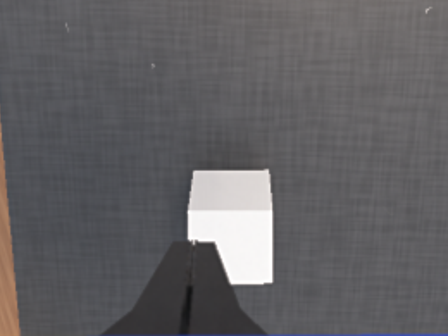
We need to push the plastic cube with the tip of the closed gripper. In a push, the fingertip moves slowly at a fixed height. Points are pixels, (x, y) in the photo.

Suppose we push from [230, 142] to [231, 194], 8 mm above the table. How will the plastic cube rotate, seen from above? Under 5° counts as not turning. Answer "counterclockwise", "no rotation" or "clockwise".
no rotation
